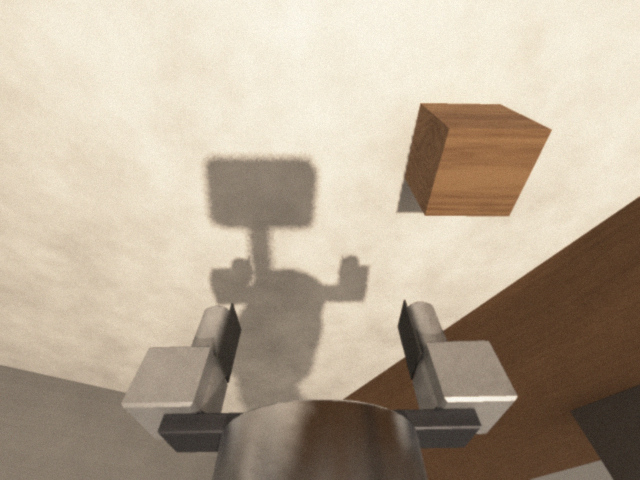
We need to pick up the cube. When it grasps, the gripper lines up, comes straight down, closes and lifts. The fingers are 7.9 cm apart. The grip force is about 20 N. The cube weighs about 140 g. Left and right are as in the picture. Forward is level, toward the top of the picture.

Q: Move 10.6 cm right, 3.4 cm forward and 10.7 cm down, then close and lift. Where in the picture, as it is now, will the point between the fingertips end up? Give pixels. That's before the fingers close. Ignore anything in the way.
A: (467, 159)

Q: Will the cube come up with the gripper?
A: Yes.
